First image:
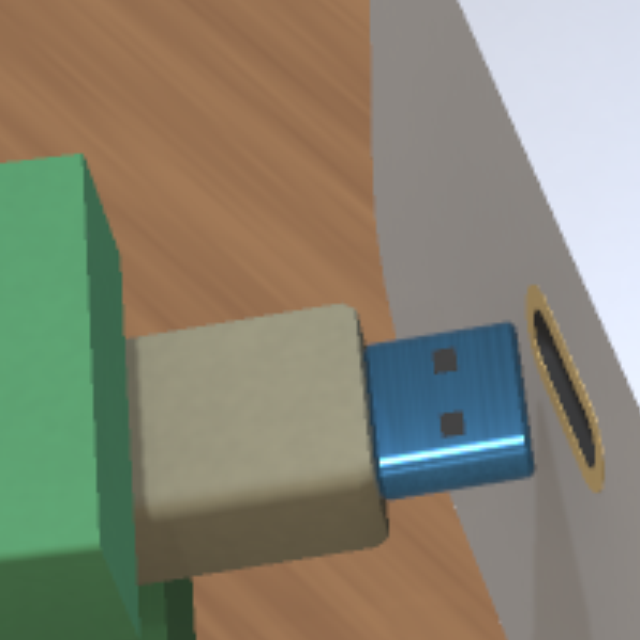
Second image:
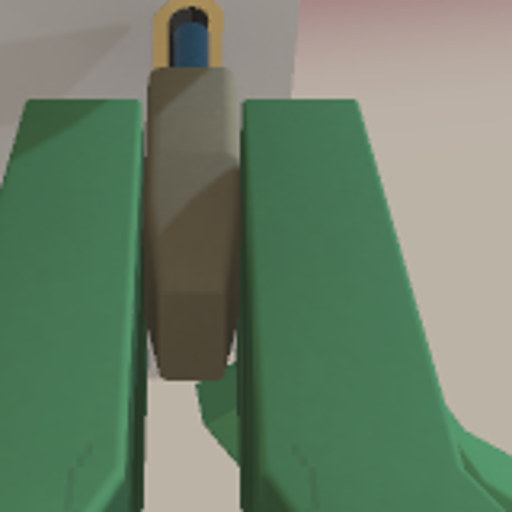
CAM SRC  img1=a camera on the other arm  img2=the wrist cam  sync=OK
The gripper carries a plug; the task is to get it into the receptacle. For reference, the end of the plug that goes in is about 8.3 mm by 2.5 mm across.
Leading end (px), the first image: (525, 398)
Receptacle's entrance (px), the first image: (564, 387)
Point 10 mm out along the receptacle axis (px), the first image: (352, 437)
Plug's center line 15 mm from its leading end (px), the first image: (199, 451)
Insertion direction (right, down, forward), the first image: [0.95, -0.26, 0.16]
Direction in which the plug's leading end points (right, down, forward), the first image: [0.99, -0.14, -0.08]
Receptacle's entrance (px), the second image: (187, 49)
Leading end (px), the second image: (192, 68)
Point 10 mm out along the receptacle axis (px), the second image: (210, 153)
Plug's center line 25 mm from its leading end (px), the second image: (192, 309)
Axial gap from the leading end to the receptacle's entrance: 0.0019 m
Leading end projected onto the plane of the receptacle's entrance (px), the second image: (187, 50)
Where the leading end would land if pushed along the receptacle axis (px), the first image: (565, 388)

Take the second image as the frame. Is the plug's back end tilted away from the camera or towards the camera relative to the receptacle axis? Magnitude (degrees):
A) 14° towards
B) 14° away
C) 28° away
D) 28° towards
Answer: A

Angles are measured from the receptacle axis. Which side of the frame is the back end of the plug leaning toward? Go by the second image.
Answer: Left

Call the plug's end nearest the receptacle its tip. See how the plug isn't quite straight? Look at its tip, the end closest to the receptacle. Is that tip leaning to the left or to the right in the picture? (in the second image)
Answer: Right
